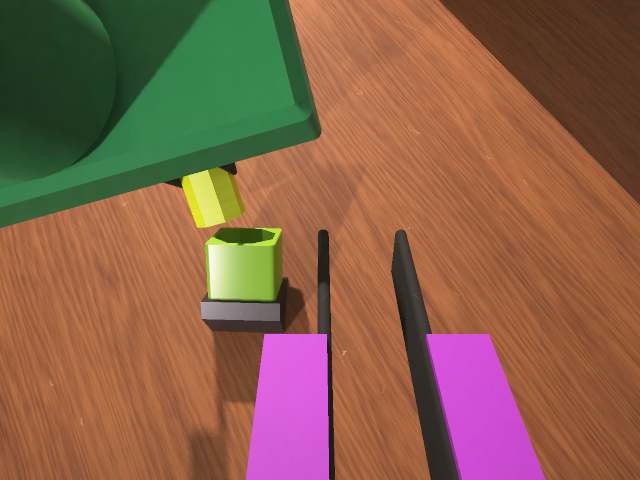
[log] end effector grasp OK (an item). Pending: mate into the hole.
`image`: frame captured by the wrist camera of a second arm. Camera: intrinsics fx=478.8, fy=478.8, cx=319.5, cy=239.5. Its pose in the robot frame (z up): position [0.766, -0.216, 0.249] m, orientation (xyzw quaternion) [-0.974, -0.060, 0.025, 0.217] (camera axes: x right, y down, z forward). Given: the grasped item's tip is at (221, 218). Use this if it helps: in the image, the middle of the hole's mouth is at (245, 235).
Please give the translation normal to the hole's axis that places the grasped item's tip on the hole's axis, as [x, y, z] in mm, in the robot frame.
[16.4, -8.1, 11.3]
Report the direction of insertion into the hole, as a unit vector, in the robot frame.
[0.07, -0.76, -0.65]
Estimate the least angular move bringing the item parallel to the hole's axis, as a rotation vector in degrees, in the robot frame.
[-2, 10, -12]
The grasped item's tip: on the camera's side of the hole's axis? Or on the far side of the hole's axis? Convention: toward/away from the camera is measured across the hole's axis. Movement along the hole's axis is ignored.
Far side
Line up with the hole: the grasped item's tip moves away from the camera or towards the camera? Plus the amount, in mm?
Towards, 17.9 mm
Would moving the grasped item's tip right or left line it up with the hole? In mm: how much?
Right, 12.0 mm
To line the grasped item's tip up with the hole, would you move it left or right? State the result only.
Right
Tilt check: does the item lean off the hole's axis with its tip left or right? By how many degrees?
Right, 16°
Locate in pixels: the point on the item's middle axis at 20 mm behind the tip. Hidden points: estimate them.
(209, 182)
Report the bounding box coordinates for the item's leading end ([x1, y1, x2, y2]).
[197, 210, 245, 227]
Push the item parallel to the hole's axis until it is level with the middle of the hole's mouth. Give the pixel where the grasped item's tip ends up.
(222, 228)
